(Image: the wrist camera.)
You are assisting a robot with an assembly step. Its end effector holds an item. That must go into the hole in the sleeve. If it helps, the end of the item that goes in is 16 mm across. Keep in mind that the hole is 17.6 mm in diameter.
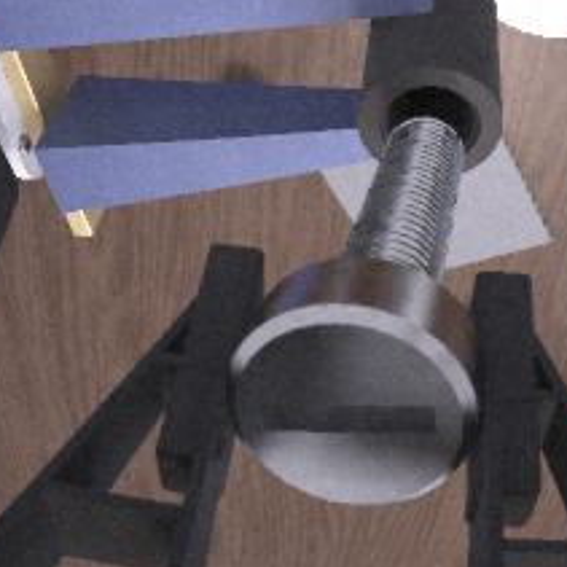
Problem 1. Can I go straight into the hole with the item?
Not yet. Tilt the item's rear end 5° right and 20° farther from the camera, pivoting on its tip. Move the item 0.7 mm right and 2.4 mm closer to the camera. Then push it straight in.
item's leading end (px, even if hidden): [425, 152]
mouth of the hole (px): [429, 125]
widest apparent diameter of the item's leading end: 74 px
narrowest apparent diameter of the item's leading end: 67 px
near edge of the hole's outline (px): [431, 90]
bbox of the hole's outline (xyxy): [385, 90, 473, 158]
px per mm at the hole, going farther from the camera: 3.9
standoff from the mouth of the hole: 5.6 mm
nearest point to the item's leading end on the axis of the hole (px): [429, 143]
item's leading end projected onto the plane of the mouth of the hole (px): [426, 134]
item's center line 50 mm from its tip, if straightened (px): [414, 356]
